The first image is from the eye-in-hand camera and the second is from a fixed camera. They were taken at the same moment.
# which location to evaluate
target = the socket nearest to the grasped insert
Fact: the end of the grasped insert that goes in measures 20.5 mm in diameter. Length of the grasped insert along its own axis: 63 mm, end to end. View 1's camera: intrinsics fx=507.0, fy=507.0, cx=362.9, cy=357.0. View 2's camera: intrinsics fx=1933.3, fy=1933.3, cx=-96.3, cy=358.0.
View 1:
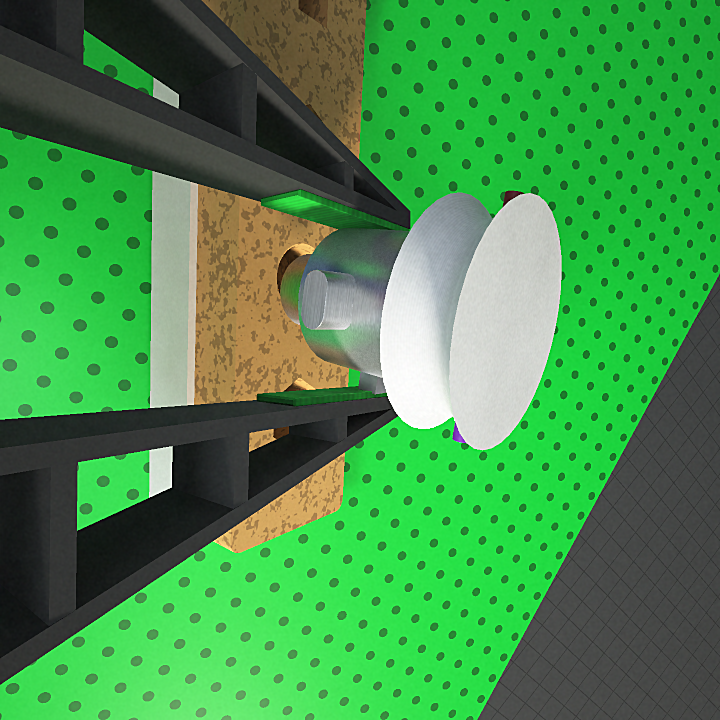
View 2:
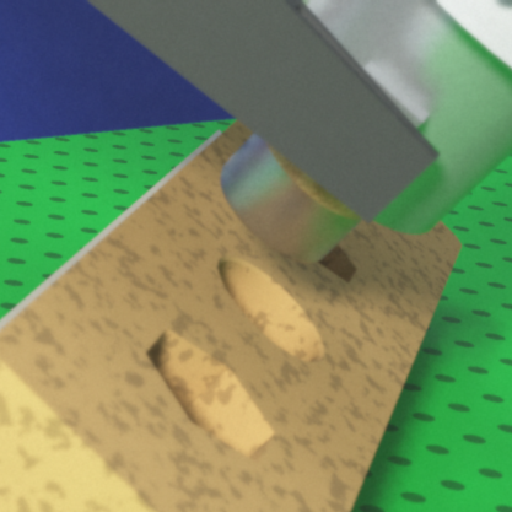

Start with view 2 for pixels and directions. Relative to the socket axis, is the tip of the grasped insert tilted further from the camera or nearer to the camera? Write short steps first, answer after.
Tip at (270, 214)
30 mm back along its center line: (408, 74)
If it were straight, that would be at (414, 71)
The difference has a component of 4.6 px nearer to the camera
At about 1.41 px/mm, that's 4.6 / 1.41 = 3.3 mm
Its back end leans asin(3.3 / 30) = 6° that way, so its tip points further from the camera
Answer: further

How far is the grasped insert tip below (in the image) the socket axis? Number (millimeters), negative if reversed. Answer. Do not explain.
-10.4

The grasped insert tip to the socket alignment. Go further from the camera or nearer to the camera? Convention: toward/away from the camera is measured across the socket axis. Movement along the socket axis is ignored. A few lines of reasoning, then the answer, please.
View 2: tip at (270, 214), socket at (271, 308)
View 1: tip at (305, 289), socket at (303, 279)
Let g be the gap along the axis, d the offset away from view 2's camera, and s the offset downward in view 2
s ≈ -10.4 mm
In view 2 it looks 9.8 mm out along the axis: 0.95 g + 0.32 d + 0.01 s = 9.8
In view 1 it looks 3.0 mm across the axis (down is positive): -0.99 d + 0.12 s = 3.0
Solving: g = 11.9 mm, d = -4.3 mm
Answer: further
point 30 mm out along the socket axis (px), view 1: (379, 279)
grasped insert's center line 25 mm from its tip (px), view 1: (373, 301)
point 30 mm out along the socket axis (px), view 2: (411, 174)
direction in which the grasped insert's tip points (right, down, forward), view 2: [-0.55, 0.63, 0.55]
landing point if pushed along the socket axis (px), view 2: (217, 267)
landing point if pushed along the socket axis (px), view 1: (277, 289)
